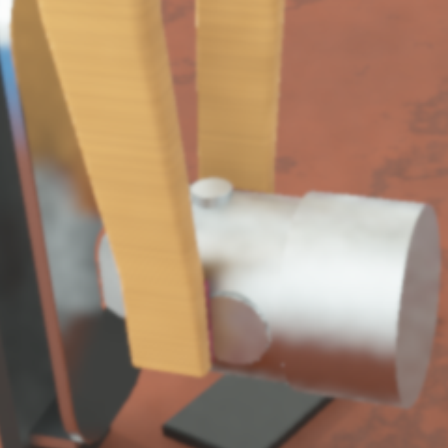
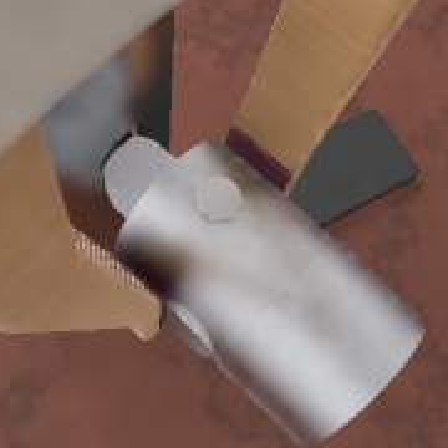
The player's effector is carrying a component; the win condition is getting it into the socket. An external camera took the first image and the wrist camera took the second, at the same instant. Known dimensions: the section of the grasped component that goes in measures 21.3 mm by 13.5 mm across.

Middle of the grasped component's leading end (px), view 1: (112, 267)
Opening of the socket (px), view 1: (111, 267)
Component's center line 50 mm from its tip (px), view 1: (326, 295)
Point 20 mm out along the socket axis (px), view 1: (194, 277)
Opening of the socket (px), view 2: (124, 160)
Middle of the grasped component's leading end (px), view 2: (122, 165)
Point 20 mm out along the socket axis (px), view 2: (190, 216)
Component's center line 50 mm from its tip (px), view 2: (291, 318)
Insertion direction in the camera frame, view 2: [-0.73, -0.68, 0.12]
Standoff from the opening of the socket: 1 mm
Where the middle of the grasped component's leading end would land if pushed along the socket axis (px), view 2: (119, 162)
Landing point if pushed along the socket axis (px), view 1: (107, 266)

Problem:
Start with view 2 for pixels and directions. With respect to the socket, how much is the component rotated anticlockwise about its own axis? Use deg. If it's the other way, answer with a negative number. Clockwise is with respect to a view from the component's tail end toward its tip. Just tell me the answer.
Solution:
-1

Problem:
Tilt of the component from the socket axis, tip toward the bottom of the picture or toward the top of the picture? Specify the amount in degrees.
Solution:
Up, 1°

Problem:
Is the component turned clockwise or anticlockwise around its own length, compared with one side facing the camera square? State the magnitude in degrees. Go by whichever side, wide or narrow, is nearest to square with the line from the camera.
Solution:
Clockwise, 18°

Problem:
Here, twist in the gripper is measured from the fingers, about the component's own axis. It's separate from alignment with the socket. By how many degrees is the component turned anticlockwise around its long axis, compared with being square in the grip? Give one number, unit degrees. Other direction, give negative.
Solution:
-1

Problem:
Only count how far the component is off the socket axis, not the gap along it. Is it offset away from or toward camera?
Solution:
Toward

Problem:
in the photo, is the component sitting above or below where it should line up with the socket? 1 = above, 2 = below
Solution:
2
